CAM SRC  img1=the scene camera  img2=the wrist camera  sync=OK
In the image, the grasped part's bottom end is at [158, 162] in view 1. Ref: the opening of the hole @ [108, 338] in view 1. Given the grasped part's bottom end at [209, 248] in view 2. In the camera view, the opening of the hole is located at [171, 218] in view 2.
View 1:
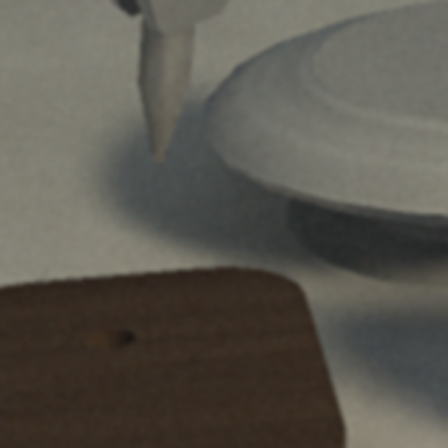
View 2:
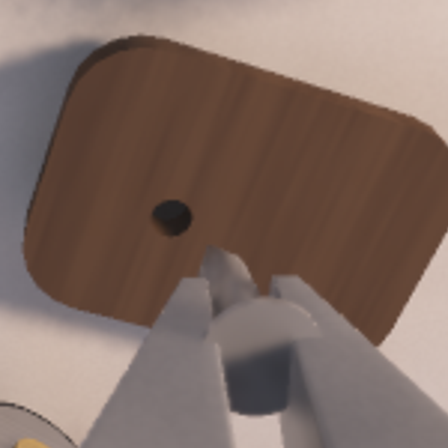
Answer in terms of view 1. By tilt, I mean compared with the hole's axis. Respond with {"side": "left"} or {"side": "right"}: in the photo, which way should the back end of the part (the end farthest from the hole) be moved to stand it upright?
{"side": "left"}

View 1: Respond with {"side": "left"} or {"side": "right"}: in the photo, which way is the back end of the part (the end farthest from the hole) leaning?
{"side": "right"}
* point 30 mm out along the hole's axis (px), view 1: [88, 48]
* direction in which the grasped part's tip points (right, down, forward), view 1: [-0.06, 0.84, 0.55]
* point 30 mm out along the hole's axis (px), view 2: [198, 347]
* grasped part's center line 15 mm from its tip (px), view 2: [235, 303]
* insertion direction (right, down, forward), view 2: [-0.03, -0.50, 0.87]
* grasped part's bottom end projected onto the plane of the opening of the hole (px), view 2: [191, 179]
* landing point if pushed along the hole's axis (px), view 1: [168, 335]

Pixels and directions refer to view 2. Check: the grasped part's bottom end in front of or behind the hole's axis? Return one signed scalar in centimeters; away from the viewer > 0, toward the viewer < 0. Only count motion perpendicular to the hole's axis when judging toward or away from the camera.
-0.49

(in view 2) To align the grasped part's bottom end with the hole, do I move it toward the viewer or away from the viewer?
away

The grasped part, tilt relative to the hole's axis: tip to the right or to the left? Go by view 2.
left

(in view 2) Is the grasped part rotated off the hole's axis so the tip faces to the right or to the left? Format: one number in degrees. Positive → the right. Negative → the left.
-3.9
